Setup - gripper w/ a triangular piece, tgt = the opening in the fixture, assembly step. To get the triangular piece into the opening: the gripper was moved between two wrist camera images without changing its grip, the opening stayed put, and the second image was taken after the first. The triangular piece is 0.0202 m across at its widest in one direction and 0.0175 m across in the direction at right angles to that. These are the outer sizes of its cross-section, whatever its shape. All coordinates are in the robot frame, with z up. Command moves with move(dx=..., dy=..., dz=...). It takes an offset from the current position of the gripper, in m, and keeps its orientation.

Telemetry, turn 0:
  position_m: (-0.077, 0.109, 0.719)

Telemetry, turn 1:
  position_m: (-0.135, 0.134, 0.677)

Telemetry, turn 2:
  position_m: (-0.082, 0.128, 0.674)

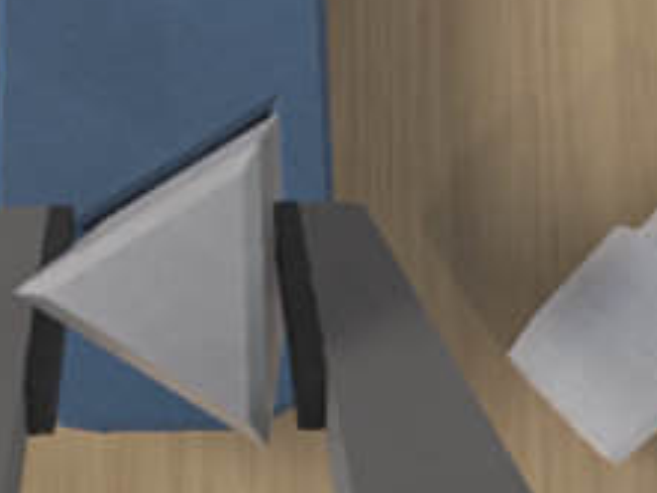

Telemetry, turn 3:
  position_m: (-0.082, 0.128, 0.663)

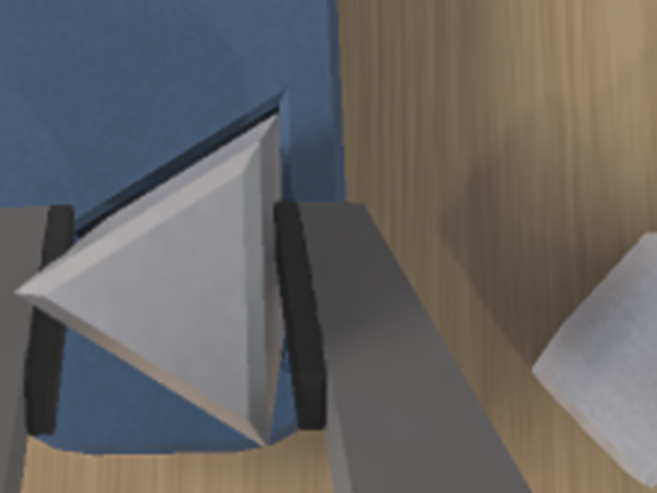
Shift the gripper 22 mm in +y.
move(dx=0.000, dy=0.022, dz=0.000)
